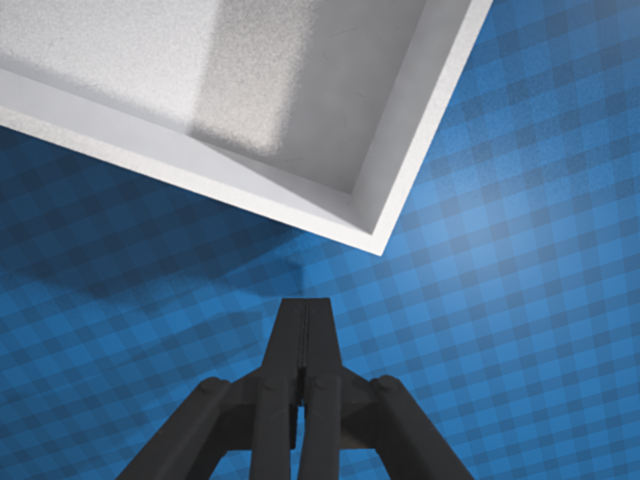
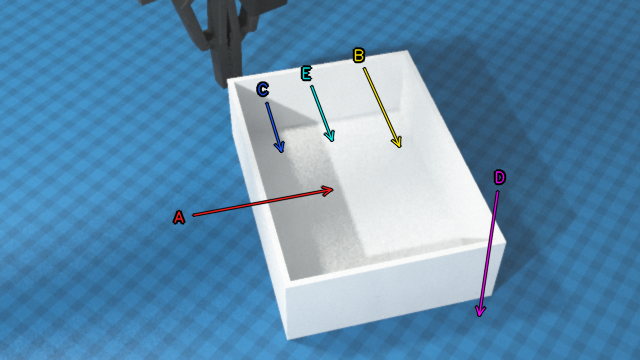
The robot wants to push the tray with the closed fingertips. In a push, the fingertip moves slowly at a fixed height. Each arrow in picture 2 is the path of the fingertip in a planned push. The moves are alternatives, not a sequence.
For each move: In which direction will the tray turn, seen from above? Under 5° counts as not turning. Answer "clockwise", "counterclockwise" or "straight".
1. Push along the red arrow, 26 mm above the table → straight
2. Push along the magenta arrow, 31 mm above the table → clockwise
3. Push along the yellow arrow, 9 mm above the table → clockwise
